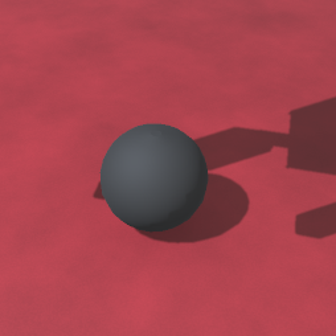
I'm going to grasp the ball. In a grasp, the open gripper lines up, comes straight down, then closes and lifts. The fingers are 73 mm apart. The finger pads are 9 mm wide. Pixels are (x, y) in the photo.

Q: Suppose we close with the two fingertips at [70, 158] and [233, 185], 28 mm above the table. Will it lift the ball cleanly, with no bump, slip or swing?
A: Yes.
